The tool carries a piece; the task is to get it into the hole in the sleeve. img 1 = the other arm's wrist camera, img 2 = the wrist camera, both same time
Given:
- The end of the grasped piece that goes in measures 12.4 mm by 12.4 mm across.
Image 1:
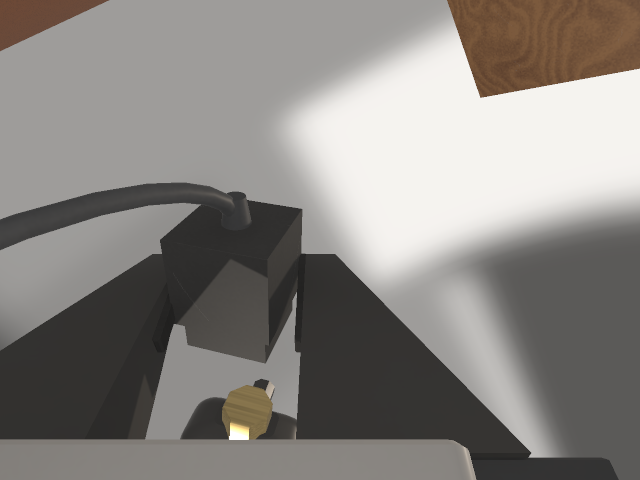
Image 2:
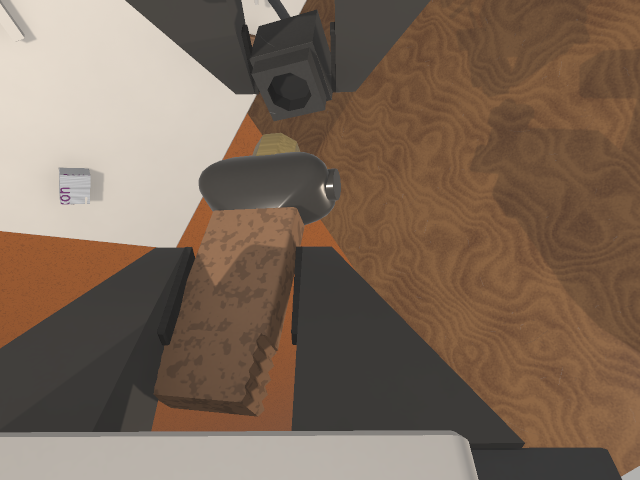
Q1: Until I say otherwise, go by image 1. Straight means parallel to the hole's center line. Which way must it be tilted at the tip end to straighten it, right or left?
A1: left
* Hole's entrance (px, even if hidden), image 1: [242, 326]
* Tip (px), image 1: [248, 404]
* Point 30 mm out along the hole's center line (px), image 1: [248, 410]
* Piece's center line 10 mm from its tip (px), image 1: [246, 427]
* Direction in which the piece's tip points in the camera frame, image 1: [0.13, -0.84, -0.53]
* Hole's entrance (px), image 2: [289, 92]
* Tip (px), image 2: [279, 149]
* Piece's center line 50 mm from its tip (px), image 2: [232, 308]
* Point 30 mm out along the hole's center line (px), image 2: [277, 156]
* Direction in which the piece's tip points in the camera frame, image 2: [0.15, -0.80, 0.58]
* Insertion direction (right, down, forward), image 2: [0.07, -0.80, 0.60]
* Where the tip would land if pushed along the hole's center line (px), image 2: [289, 92]
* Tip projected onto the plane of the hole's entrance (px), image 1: [243, 326]
